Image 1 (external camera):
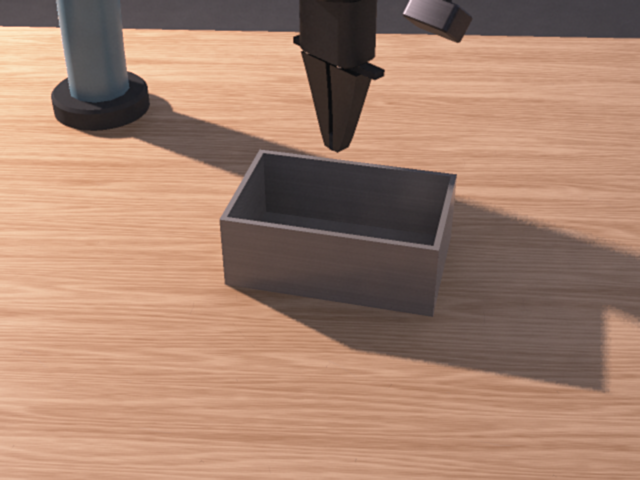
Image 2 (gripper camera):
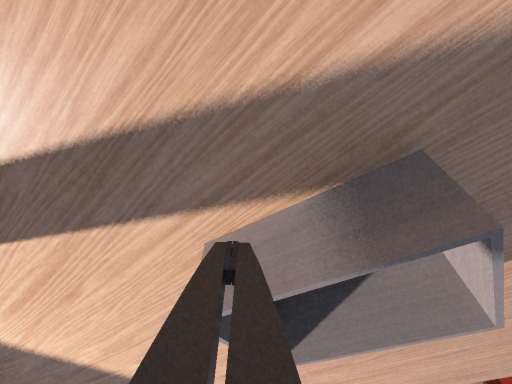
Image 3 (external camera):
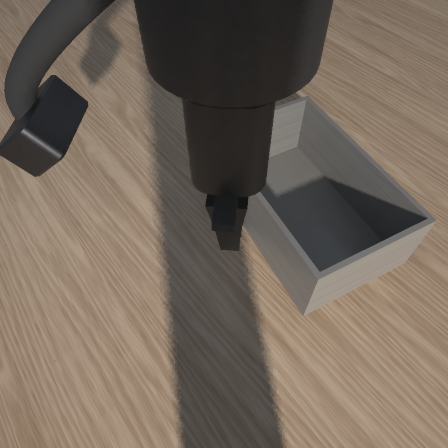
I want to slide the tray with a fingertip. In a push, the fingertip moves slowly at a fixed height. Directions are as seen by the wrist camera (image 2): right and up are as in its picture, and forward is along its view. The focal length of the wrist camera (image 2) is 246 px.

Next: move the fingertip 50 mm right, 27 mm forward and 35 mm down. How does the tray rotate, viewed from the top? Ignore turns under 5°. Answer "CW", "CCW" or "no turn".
no turn
